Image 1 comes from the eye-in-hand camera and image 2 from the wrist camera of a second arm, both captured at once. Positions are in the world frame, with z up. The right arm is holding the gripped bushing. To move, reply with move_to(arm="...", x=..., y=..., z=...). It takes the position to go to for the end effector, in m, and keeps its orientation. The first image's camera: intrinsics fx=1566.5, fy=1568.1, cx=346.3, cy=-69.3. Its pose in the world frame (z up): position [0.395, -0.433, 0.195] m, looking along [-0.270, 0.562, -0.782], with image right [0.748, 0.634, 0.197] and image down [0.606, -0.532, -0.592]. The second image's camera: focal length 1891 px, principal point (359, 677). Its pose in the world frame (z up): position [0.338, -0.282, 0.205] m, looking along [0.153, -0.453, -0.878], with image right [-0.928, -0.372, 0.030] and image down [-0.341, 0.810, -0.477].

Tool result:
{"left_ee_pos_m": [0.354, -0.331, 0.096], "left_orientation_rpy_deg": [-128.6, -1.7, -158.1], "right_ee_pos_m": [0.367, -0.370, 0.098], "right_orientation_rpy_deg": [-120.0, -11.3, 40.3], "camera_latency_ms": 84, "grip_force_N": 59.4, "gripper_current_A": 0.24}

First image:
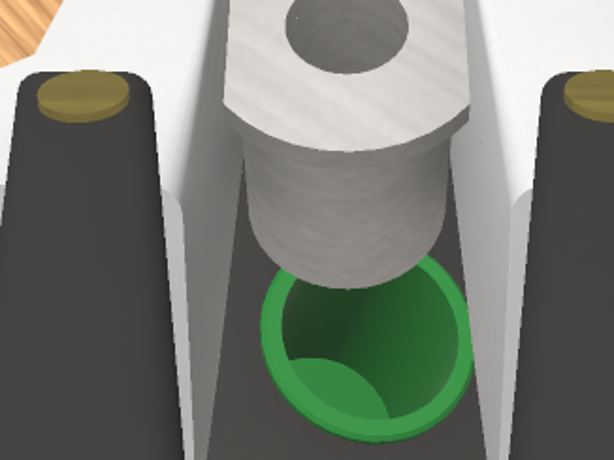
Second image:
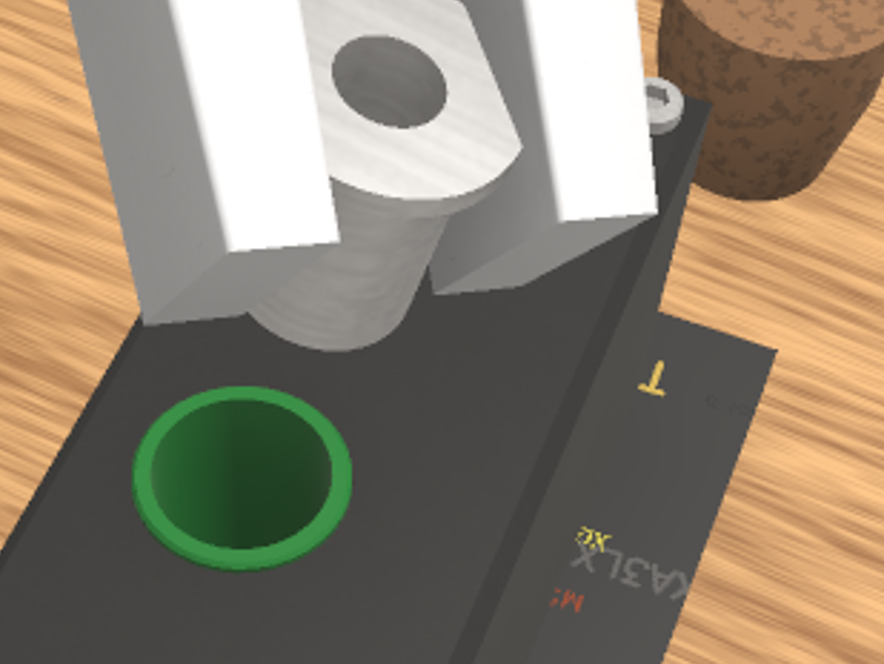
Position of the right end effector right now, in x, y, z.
[0.367, -0.370, 0.098]

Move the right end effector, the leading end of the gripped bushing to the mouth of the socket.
move_to(arm="right", x=0.372, y=-0.365, z=0.073)
